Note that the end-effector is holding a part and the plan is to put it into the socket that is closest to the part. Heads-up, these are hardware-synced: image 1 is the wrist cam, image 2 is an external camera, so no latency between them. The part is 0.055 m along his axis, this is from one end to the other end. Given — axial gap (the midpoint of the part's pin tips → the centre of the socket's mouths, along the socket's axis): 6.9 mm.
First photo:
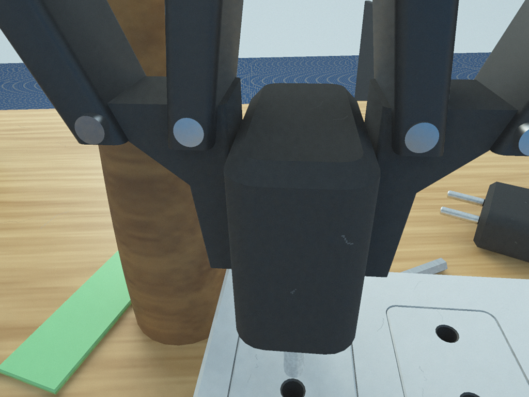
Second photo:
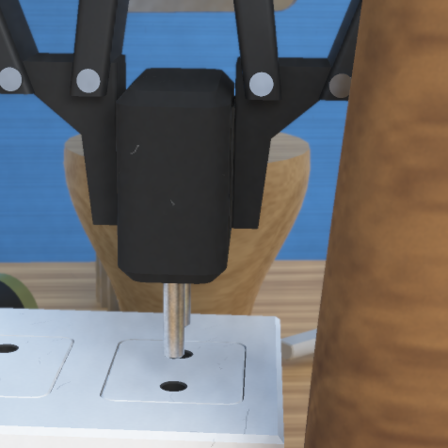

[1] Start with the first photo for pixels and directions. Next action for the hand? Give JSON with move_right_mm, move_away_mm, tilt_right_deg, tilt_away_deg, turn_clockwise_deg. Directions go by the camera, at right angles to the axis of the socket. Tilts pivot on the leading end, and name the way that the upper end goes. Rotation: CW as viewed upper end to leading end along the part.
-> {"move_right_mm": 0.0, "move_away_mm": -0.3, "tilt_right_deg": 0, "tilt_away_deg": 0, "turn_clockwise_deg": 0}
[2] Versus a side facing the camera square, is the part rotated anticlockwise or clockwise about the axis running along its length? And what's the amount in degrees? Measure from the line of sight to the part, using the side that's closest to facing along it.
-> 0 deg
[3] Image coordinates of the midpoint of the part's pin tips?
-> (294, 334)
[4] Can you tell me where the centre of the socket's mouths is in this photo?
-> (294, 354)
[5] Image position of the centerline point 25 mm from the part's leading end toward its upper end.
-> (297, 254)
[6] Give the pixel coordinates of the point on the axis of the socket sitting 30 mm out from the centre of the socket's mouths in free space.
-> (297, 262)
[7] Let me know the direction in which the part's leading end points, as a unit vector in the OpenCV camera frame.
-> [0.01, 0.85, 0.52]
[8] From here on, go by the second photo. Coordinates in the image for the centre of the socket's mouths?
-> (177, 369)
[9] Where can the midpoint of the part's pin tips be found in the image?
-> (177, 340)
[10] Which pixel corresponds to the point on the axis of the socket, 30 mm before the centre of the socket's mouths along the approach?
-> (178, 235)
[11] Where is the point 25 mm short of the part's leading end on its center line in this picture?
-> (178, 227)
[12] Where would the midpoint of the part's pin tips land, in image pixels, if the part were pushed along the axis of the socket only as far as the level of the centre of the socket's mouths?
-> (177, 370)
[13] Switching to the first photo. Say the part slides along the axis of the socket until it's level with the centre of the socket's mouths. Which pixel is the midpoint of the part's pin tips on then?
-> (294, 352)
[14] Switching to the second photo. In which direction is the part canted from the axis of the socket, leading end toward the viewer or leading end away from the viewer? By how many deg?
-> 0 deg
